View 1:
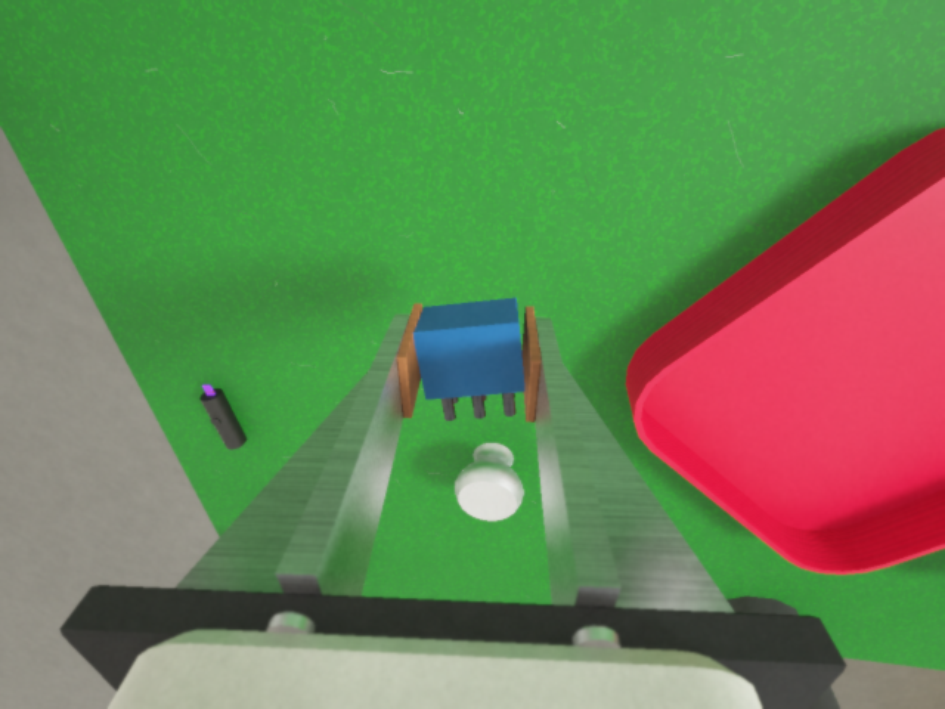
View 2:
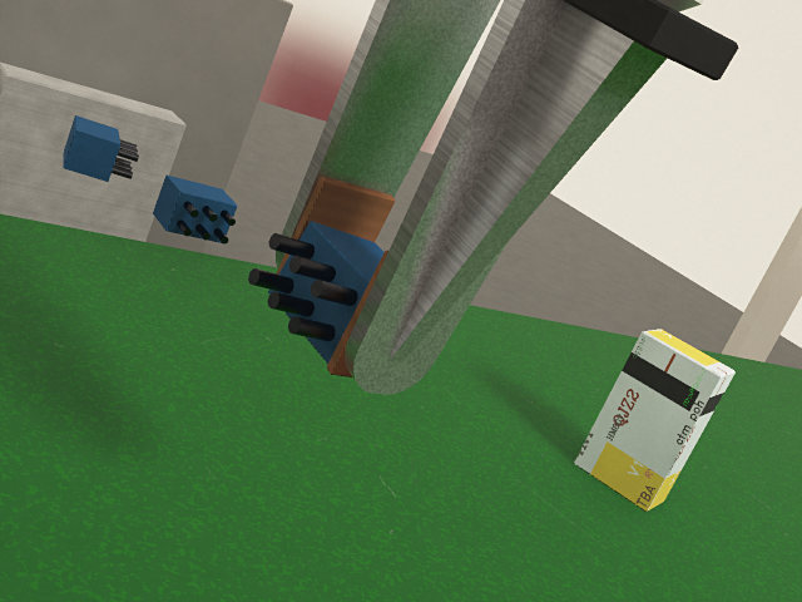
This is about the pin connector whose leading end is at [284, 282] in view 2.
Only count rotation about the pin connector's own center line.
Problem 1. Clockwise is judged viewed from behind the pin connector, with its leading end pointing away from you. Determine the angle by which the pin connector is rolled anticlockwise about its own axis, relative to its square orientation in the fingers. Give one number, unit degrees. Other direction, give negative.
0
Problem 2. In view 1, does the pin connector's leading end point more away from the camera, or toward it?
away
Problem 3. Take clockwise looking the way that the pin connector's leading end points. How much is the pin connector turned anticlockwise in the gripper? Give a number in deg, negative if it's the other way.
0
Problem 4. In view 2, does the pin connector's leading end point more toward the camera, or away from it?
toward
